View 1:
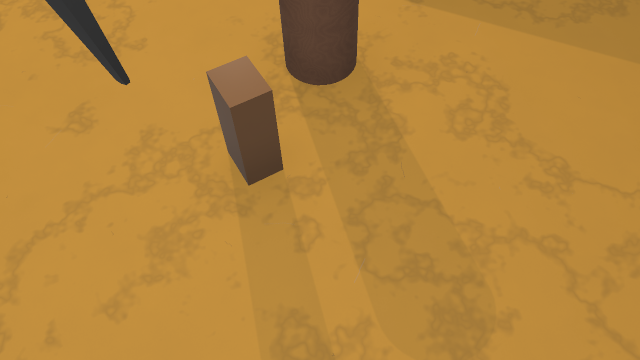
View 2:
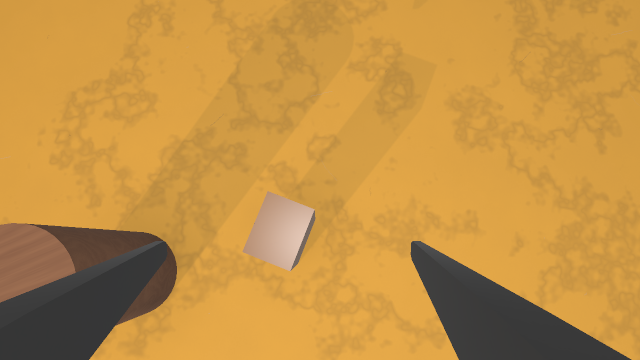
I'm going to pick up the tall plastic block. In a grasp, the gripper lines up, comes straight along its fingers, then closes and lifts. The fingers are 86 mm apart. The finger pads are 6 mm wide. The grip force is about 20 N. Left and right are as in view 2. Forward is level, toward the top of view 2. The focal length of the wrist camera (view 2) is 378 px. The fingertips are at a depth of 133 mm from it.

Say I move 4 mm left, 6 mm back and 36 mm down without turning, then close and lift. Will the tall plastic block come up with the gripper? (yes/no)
no

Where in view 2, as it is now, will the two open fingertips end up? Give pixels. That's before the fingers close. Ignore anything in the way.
(189, 261) and (383, 261)

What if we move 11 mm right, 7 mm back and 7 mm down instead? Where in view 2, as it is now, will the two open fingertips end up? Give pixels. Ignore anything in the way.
(203, 269) and (437, 269)

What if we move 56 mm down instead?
(211, 247) and (383, 247)

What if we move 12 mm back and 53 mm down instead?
(208, 272) and (385, 272)

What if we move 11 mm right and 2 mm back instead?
(197, 253) and (441, 253)

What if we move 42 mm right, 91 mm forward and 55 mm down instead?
(296, 75) and (456, 75)

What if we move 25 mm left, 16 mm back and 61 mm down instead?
(161, 278) and (332, 278)

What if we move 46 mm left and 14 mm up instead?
(3, 248) and (276, 249)
